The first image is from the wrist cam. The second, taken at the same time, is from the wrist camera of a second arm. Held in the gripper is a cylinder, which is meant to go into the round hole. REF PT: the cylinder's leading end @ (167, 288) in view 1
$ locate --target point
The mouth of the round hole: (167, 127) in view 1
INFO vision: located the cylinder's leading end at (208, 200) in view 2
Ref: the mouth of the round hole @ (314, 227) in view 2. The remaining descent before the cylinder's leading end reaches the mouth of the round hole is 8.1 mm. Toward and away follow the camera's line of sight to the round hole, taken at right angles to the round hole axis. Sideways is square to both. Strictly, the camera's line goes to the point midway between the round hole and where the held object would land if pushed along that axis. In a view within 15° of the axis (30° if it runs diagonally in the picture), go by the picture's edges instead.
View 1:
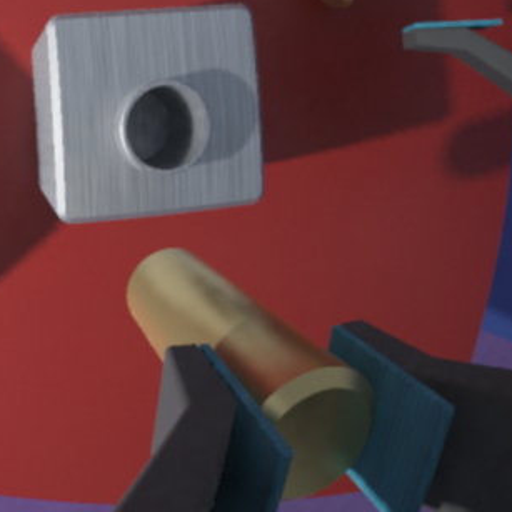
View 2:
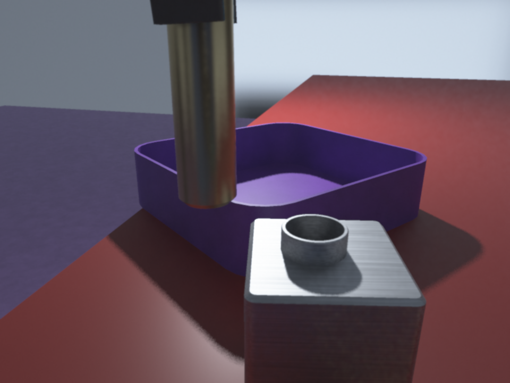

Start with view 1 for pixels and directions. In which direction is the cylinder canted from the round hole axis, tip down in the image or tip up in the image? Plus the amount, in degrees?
up, 1°

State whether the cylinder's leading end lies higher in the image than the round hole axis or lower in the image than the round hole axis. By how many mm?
lower, 33.0 mm

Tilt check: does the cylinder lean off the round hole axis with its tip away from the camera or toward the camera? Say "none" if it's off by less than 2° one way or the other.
none

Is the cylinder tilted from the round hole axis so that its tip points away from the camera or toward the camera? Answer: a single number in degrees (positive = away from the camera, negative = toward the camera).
0
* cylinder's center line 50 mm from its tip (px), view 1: (247, 373)
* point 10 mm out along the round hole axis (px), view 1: (179, 128)
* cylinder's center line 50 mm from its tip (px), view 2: (201, 46)
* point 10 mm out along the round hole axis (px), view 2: (316, 200)
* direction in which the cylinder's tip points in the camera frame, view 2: [0.00, 0.94, 0.35]
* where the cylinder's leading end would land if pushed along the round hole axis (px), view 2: (208, 221)
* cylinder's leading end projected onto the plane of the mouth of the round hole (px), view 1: (158, 279)
